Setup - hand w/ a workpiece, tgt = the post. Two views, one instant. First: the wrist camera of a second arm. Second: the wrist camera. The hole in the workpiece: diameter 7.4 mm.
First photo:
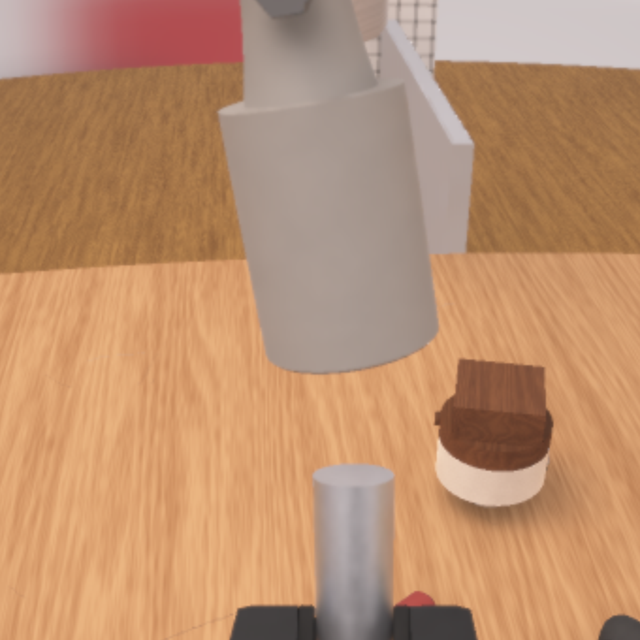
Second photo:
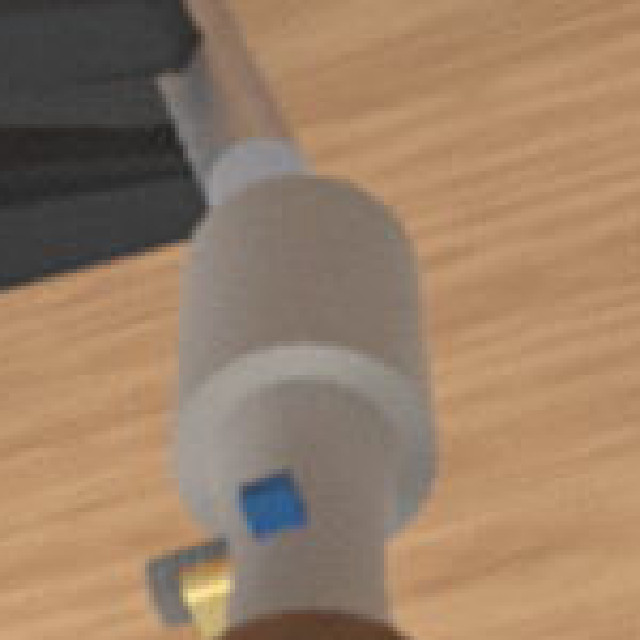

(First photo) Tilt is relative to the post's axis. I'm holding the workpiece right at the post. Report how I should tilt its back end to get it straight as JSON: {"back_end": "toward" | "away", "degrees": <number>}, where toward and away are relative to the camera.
{"back_end": "away", "degrees": 11}

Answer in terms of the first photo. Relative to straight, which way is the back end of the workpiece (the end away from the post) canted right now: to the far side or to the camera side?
Camera side

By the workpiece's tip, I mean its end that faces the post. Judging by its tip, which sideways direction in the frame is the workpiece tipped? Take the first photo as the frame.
Right

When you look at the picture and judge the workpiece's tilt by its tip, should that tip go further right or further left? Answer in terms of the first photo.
The tip should go further left.
